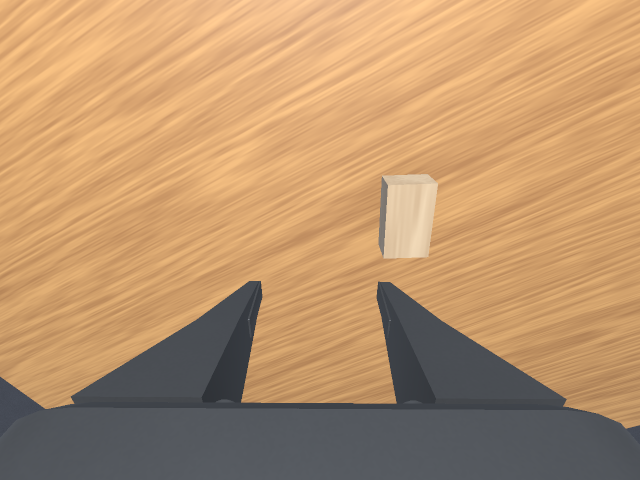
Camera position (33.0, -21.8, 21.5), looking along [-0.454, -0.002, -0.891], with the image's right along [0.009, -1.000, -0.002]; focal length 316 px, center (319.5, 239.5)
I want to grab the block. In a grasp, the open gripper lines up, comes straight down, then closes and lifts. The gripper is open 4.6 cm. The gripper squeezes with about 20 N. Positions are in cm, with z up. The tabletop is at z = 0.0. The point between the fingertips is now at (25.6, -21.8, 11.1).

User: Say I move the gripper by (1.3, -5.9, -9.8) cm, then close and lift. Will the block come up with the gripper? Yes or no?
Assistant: Yes

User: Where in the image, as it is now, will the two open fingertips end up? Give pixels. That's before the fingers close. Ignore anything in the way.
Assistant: (374, 185) and (444, 186)

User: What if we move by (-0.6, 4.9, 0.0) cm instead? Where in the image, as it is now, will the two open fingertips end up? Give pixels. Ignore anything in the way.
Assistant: (141, 299) and (254, 300)

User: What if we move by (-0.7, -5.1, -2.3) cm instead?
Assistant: (377, 273) and (474, 273)

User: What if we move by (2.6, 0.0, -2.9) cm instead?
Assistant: (268, 202) and (372, 202)

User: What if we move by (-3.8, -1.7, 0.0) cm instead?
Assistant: (306, 358) and (407, 358)
